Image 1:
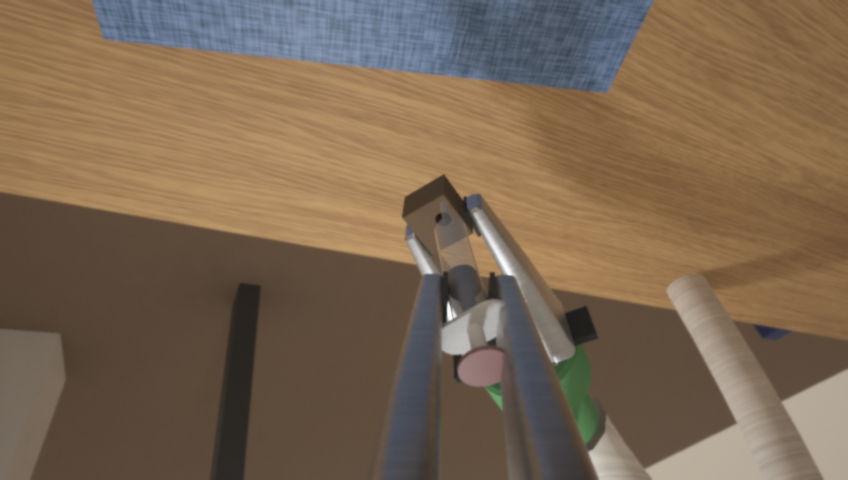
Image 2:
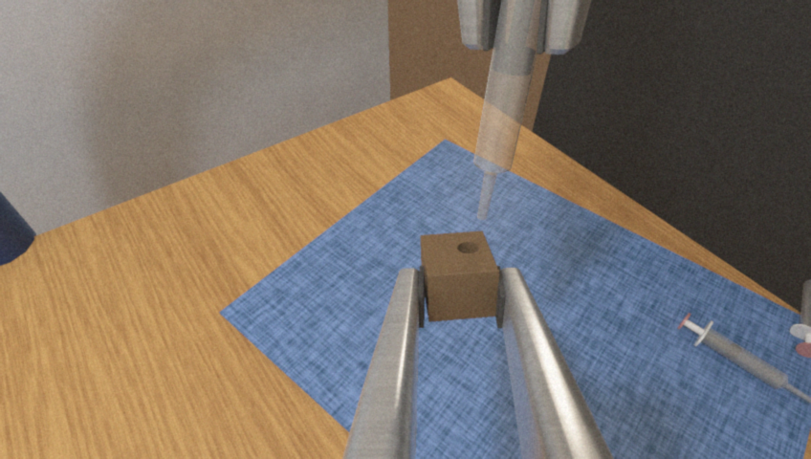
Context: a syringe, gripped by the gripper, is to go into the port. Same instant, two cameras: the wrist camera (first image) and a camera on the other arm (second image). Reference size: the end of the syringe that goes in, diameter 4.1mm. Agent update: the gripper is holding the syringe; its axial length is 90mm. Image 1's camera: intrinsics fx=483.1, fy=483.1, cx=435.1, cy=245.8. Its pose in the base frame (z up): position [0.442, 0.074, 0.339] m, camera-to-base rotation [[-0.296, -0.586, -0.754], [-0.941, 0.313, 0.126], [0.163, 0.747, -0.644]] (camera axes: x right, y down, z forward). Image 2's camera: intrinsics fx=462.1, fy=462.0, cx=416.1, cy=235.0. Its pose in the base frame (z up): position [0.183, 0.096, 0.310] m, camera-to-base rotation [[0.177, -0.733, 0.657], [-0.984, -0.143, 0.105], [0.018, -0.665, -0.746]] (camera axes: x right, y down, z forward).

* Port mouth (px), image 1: (443, 219)
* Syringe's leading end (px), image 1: (443, 204)
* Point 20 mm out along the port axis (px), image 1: (442, 245)
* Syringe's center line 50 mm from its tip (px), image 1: (461, 277)
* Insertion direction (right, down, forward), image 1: [0.02, -0.58, 0.81]
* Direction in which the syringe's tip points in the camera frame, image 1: [-0.11, -0.57, 0.82]
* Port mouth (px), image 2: (468, 247)
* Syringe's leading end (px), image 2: (481, 217)
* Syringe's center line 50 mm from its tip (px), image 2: (511, 70)
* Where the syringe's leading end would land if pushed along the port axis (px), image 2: (481, 232)
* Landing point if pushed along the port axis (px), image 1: (443, 197)
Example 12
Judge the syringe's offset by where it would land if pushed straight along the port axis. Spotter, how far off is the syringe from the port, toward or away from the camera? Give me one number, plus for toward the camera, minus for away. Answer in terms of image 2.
-11 mm
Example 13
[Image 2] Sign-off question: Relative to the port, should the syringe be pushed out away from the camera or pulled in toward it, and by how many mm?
In toward the camera, 11 mm
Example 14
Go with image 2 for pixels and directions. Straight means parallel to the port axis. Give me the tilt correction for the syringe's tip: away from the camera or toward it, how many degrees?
Toward the camera, 2.1°
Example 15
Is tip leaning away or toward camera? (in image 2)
away
